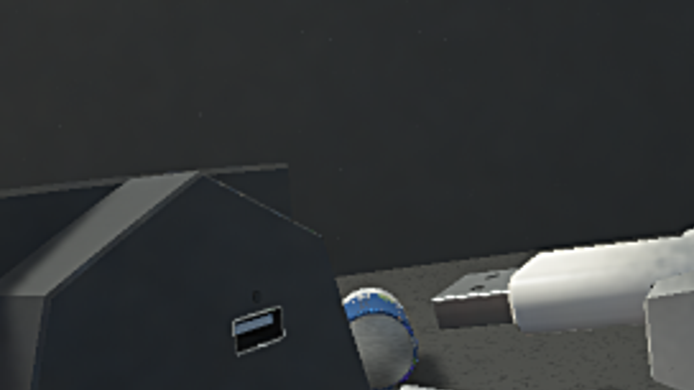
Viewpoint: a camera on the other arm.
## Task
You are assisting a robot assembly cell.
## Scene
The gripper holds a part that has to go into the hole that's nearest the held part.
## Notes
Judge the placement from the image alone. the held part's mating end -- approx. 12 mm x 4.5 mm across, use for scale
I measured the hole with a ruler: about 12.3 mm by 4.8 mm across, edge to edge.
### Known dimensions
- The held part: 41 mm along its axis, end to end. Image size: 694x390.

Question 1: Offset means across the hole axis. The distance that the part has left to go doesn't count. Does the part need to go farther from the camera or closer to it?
Closer to the camera, by 2.3 mm.

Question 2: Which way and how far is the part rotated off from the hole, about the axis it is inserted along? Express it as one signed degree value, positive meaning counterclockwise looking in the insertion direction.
+8.2°

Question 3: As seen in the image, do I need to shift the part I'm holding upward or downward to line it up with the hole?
downward

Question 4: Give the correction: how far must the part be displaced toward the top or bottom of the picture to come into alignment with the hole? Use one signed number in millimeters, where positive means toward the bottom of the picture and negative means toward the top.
+4.7 mm

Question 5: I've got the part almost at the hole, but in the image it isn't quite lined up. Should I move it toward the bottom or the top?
bottom

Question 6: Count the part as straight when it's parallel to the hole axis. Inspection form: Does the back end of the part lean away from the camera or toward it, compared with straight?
The back end leans 3.5° toward the camera.

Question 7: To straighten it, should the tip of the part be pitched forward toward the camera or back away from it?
The tip should be pitched forward toward the camera.

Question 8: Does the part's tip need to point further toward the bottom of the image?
No
